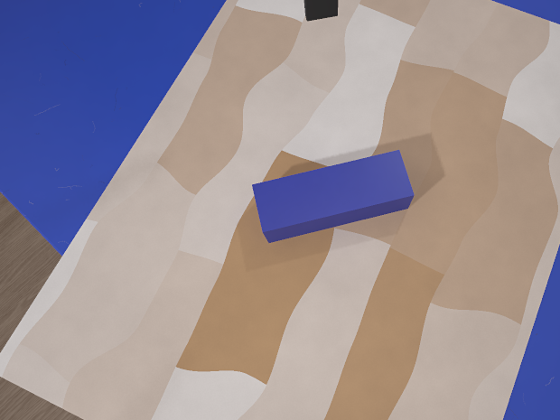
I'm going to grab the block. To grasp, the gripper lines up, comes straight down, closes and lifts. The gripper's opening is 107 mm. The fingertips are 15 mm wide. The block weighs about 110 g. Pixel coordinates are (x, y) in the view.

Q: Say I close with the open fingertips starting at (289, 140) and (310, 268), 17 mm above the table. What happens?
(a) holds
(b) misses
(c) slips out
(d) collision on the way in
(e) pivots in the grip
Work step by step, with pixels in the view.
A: Way in: clear.
The fingers overlap it by 11 mm from their tips.
Width at the pads: 39 mm
Once gripped, the pads press on it head-on.
Weight: about 110 g
Center of mass: (333, 197), 26 mm horizontally from the middle of where it's gripped
The pads can hold that.
Answer: a
